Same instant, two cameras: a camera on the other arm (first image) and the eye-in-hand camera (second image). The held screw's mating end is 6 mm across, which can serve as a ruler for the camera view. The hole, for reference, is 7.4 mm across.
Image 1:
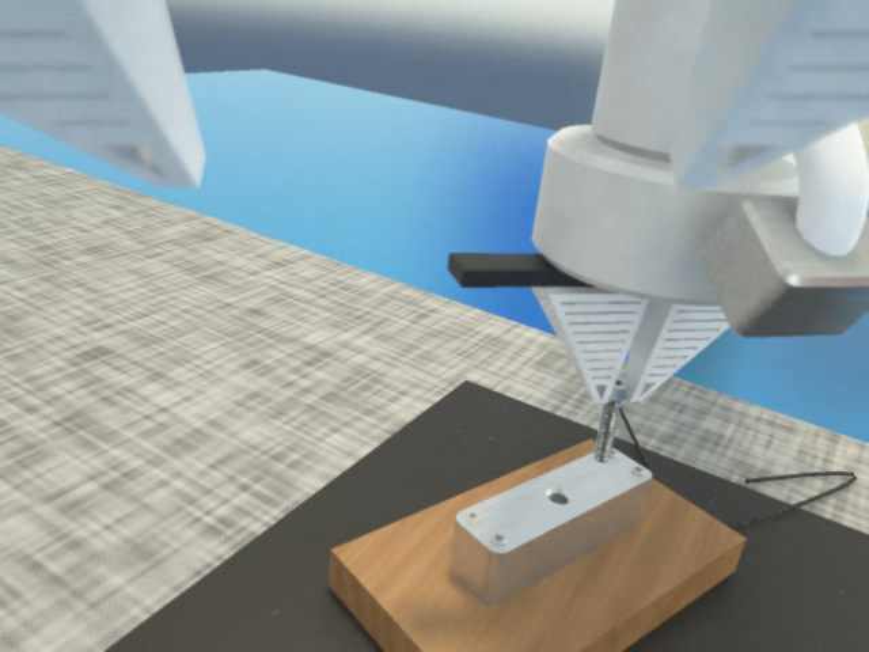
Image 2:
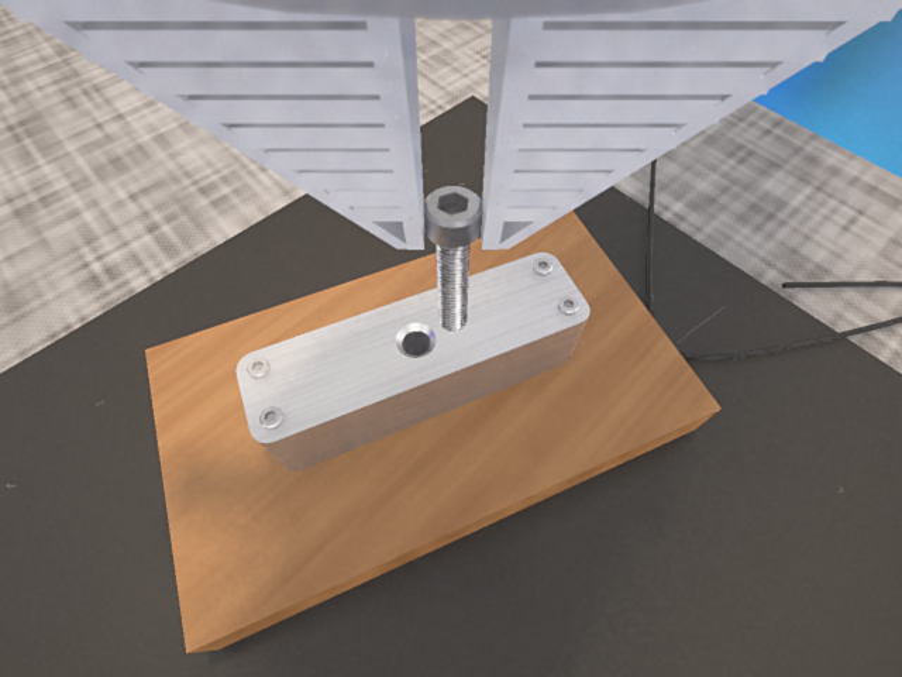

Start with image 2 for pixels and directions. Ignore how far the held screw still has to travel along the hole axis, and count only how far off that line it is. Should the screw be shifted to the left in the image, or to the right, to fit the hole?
It should be shifted to the left.
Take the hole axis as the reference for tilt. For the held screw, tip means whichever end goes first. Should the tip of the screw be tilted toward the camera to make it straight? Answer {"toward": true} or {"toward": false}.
{"toward": false}
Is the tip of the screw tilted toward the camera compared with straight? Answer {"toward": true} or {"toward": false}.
{"toward": true}
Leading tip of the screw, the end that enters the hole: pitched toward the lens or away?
Toward the lens
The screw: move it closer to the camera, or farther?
Farther
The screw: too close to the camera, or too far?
Too close
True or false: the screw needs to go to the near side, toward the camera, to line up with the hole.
False
